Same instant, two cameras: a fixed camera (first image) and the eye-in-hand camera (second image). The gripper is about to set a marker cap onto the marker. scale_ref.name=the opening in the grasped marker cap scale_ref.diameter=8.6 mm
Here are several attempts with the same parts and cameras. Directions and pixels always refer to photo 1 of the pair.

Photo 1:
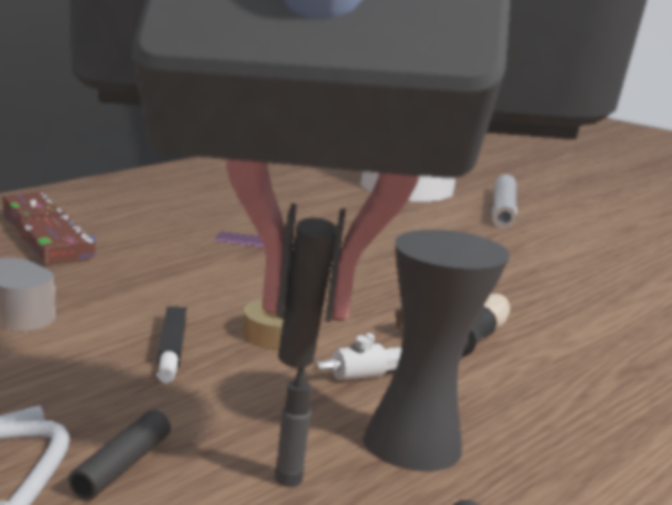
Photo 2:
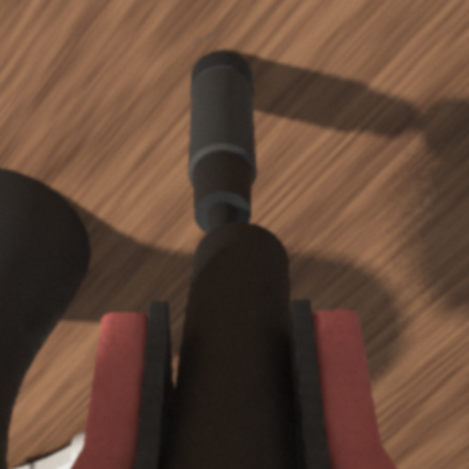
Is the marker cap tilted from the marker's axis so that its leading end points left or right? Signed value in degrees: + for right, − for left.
-2
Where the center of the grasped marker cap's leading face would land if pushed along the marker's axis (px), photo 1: (294, 367)
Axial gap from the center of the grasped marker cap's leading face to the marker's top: 3.5 mm

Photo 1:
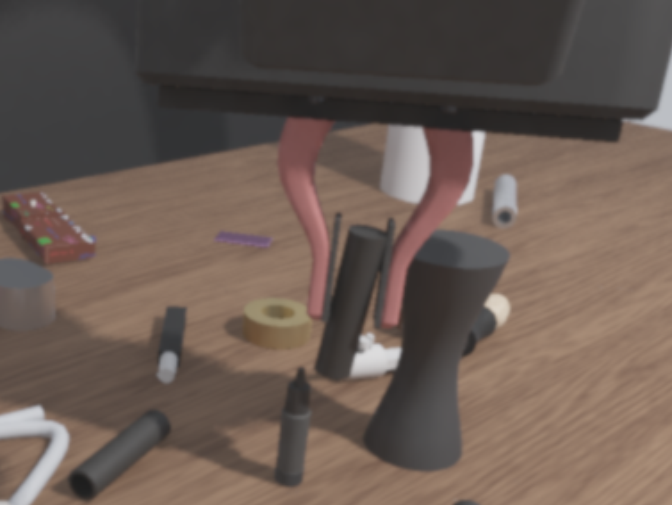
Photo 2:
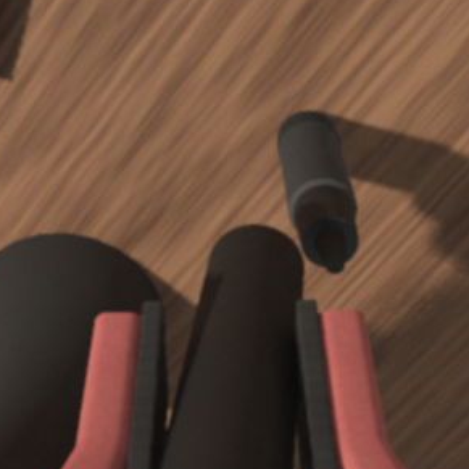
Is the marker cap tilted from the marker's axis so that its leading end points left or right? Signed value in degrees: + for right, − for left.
-6
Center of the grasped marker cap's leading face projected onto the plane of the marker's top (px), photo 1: (331, 373)
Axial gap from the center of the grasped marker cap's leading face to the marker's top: 0.7 mm

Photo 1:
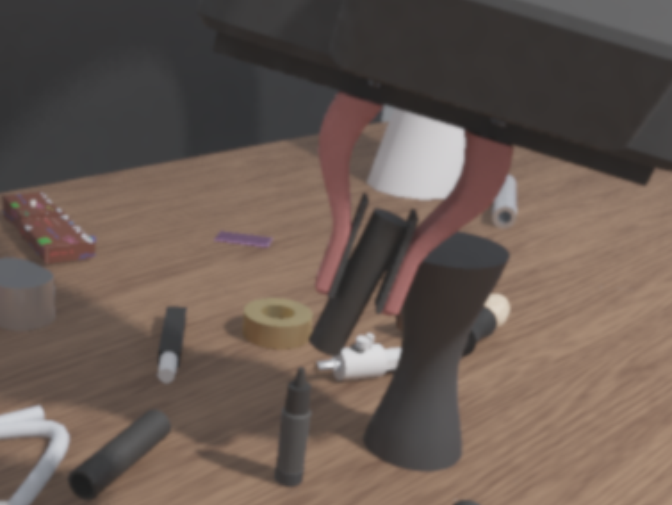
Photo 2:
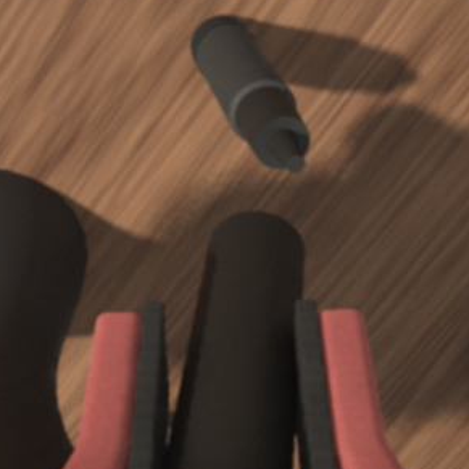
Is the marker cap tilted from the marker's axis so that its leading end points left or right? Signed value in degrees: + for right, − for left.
-19
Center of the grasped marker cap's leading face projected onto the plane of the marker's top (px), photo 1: (322, 359)
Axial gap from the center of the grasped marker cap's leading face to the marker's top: 4.5 mm

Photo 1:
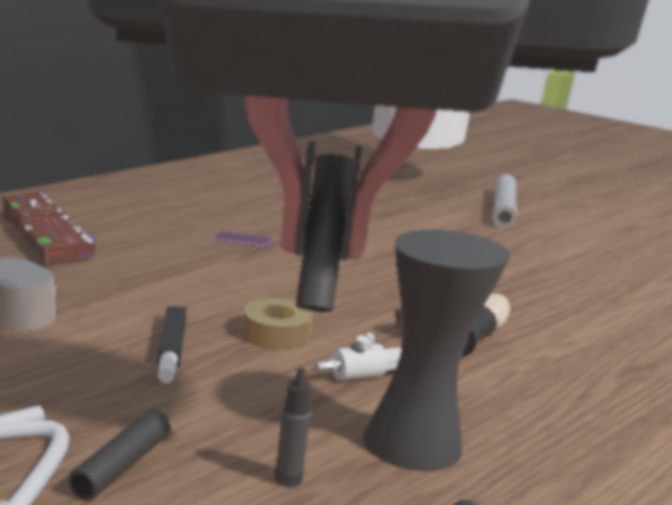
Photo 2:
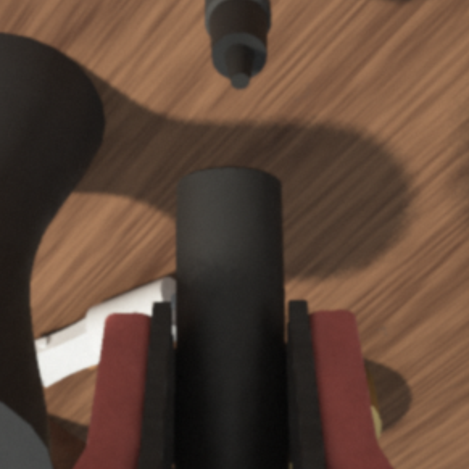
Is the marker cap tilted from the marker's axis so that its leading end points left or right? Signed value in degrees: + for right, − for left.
-1
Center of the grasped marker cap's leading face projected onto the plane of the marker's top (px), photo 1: (306, 369)
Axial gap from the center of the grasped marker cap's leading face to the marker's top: 20.7 mm
